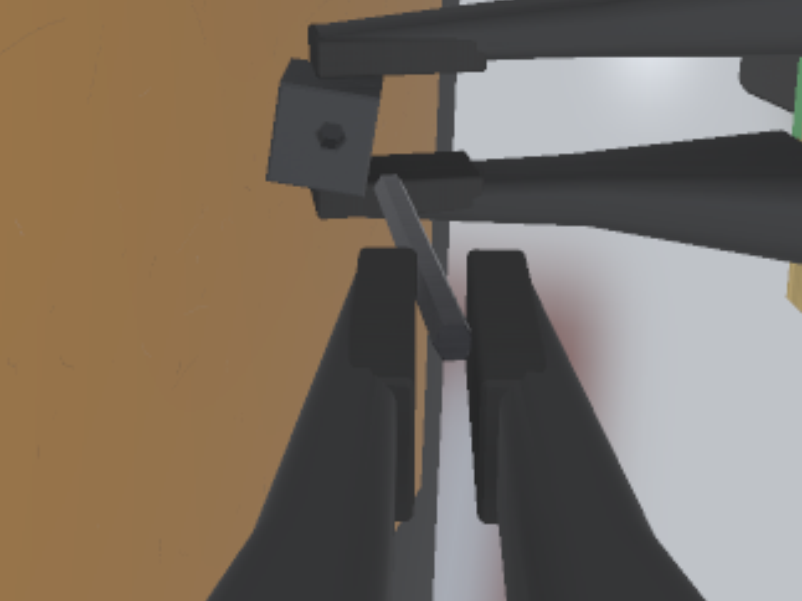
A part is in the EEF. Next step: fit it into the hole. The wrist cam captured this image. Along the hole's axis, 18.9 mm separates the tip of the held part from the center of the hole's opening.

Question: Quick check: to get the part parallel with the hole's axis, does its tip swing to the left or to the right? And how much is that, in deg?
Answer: right, 9°
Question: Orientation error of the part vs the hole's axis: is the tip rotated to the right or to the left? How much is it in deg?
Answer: left, 9°
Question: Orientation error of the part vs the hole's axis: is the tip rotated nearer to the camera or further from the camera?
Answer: further
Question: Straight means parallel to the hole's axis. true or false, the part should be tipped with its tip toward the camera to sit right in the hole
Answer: true
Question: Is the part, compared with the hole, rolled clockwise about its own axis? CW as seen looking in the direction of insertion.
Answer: no
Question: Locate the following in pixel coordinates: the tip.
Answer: x=388, y=186
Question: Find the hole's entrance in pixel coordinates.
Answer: x=330, y=137
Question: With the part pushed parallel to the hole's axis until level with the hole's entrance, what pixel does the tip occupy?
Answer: x=392, y=146
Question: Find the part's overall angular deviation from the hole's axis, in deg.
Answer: 10°
